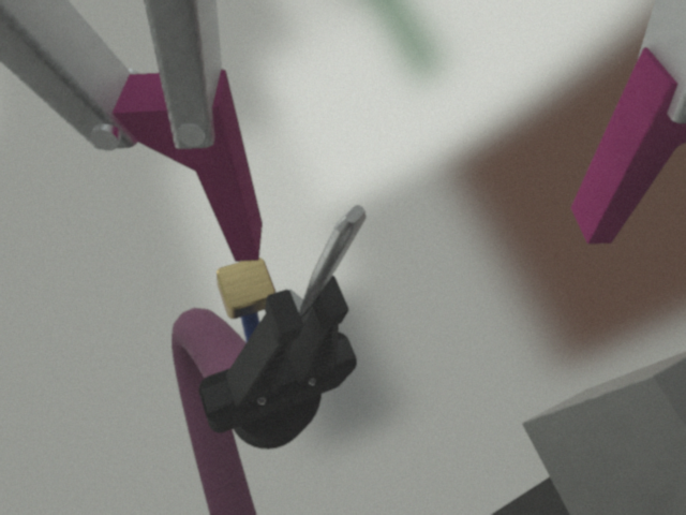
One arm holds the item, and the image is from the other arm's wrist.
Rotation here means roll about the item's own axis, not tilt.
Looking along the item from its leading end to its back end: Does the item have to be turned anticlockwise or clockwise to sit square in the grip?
clockwise
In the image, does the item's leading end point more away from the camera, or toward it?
toward
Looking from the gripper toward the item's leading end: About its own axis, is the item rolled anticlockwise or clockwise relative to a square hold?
clockwise
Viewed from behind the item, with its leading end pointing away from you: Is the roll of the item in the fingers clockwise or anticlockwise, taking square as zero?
clockwise
